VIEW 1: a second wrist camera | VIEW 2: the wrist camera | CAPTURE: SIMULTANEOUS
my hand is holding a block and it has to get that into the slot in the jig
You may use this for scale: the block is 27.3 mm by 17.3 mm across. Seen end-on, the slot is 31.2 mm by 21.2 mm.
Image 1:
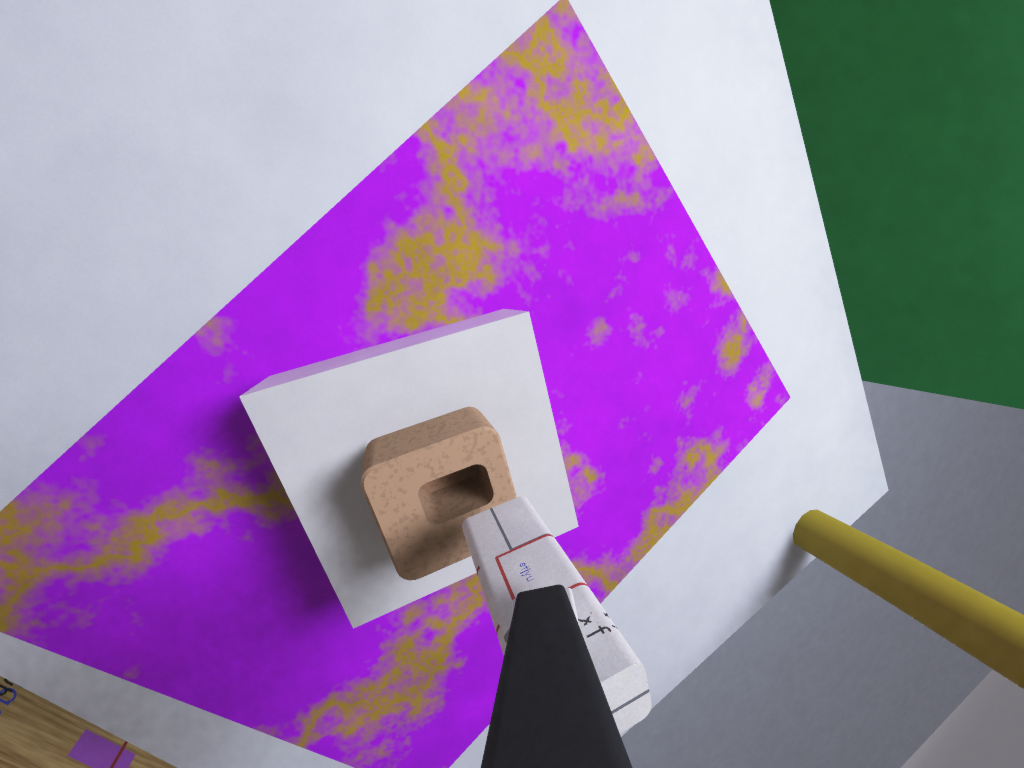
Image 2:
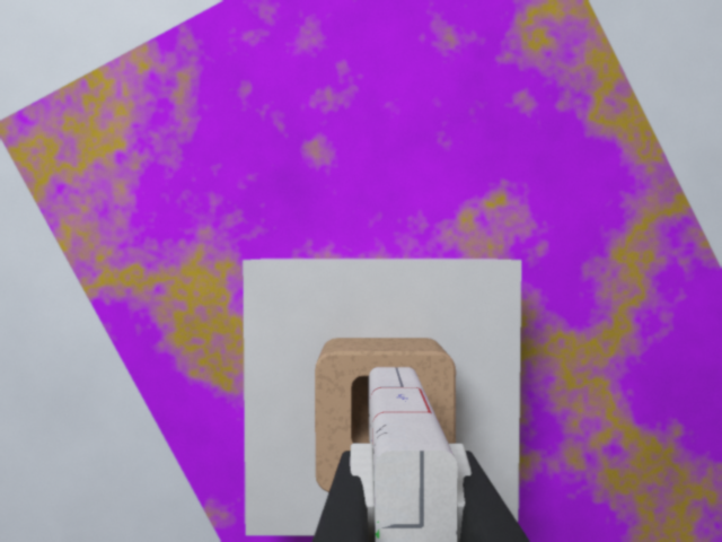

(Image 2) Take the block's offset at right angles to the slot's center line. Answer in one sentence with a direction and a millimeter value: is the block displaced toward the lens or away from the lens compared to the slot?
It is displaced 10 mm toward the lens.
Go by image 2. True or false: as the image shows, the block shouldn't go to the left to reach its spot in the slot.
False
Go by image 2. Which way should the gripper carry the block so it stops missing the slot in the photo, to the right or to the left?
It should carry it to the left.
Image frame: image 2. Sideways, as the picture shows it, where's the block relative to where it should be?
Too far right
